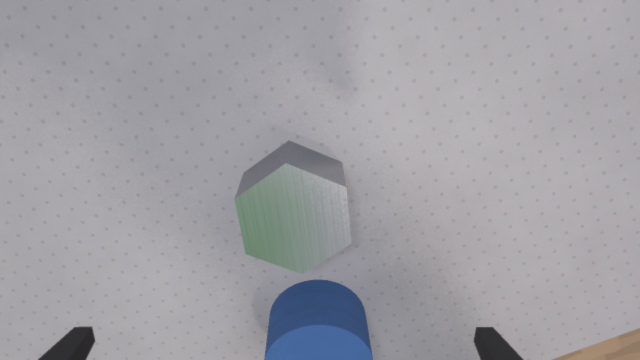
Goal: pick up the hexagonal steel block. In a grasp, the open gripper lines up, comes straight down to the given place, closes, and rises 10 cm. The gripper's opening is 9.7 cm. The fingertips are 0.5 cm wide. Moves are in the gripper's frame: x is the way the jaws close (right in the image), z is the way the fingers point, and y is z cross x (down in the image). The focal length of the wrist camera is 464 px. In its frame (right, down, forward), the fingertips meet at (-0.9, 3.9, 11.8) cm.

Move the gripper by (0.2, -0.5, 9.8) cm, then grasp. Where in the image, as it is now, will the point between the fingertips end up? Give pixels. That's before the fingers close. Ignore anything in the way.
(300, 168)

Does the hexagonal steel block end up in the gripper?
No

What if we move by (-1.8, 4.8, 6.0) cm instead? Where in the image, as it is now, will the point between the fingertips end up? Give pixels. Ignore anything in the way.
(249, 322)
